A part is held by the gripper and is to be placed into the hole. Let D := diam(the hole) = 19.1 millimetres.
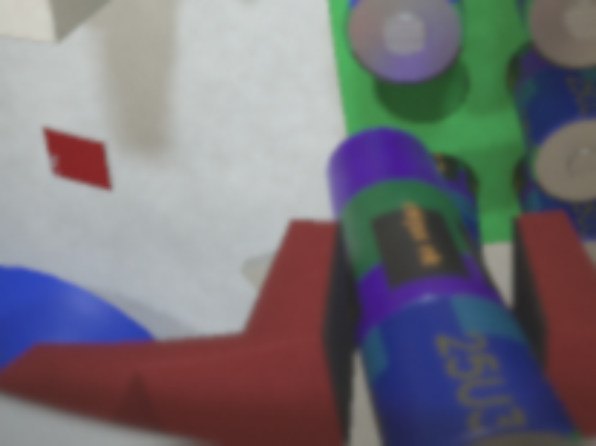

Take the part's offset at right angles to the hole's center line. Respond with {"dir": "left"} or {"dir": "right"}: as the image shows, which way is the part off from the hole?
{"dir": "left"}
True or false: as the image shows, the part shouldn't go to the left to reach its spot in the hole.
True
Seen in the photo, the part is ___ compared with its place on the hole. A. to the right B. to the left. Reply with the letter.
B
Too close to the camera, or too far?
Too far.
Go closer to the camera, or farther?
Closer.
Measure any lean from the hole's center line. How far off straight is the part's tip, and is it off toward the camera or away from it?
6.0°, away from the camera
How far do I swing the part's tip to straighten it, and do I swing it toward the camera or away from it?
6.0°, toward the camera
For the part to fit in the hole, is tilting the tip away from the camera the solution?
No
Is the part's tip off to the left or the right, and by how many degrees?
The left, 11.3°
